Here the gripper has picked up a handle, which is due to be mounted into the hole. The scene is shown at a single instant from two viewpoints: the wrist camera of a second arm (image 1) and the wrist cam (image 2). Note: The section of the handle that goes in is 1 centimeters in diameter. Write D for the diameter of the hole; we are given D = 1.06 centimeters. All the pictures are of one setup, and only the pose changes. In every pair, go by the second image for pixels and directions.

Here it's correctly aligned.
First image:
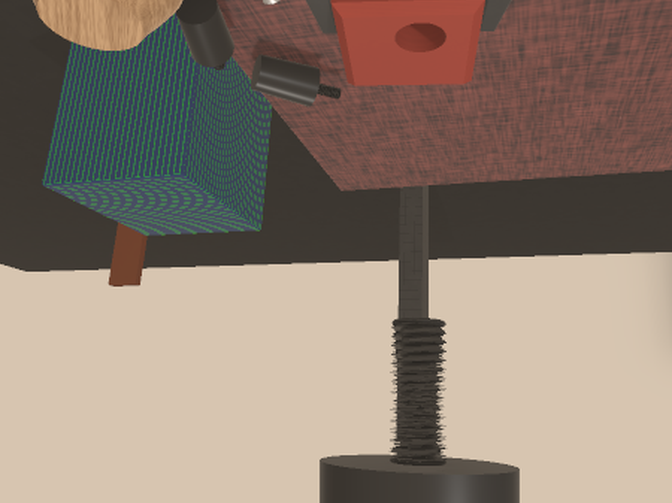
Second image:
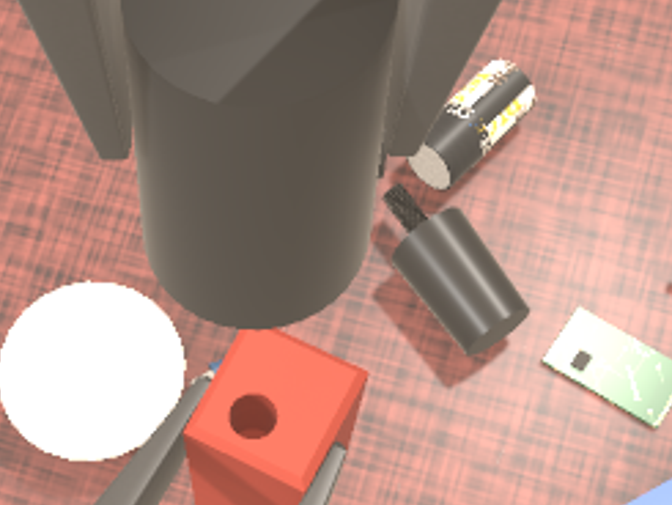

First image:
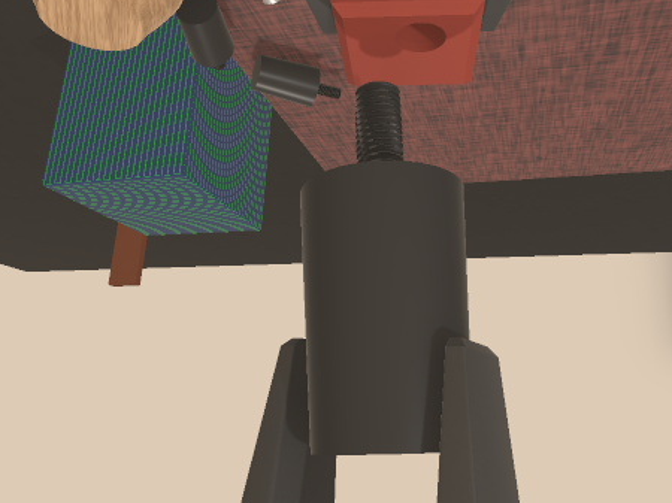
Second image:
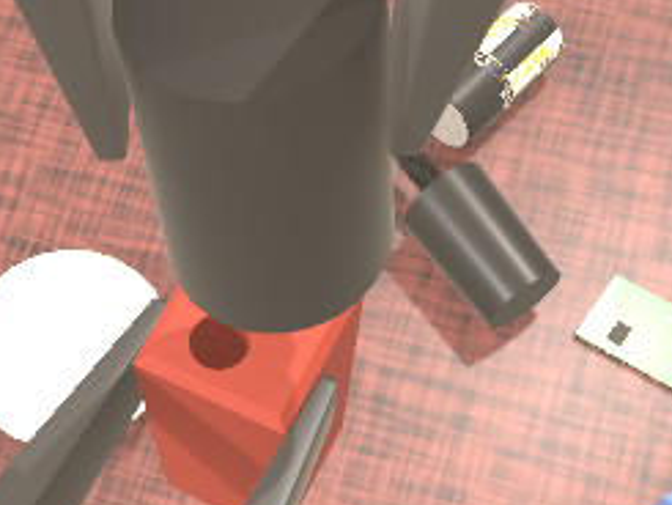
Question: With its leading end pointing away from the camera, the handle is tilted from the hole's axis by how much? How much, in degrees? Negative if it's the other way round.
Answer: 0

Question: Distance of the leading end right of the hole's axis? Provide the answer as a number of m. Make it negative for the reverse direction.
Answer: 0.0118
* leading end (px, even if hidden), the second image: (288, 304)
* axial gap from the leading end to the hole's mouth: 0.0082 m
